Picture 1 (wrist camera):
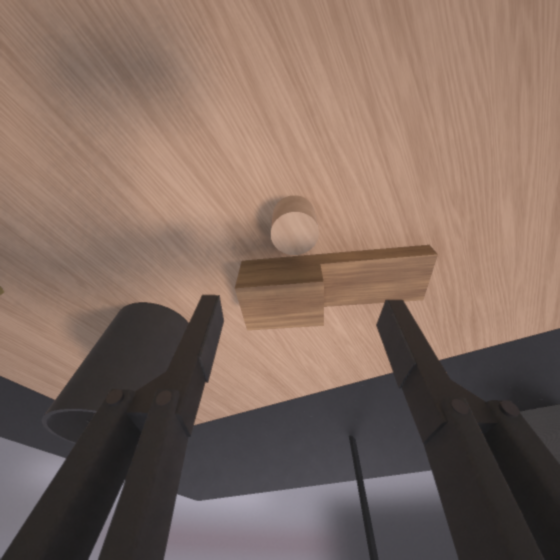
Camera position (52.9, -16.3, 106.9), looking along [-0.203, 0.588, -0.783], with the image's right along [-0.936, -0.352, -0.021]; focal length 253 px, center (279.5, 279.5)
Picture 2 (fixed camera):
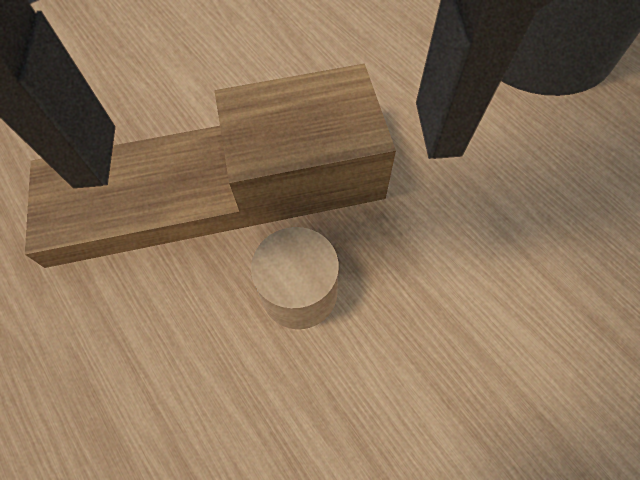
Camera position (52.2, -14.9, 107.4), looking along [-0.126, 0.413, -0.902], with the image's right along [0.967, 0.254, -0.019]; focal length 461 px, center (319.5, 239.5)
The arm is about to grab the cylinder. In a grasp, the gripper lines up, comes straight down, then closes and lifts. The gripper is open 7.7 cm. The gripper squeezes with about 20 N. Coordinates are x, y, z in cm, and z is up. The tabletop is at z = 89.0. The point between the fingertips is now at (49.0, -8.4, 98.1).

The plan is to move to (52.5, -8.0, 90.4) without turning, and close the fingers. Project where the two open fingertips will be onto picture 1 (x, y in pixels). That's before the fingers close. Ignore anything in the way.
(193, 221) and (303, 223)

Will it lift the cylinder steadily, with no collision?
No.

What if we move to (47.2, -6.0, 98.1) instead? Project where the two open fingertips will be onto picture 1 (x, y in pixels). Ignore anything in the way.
(245, 344) and (384, 348)

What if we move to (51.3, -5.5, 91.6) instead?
(201, 262) and (306, 265)

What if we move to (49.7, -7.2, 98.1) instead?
(204, 320) and (355, 324)
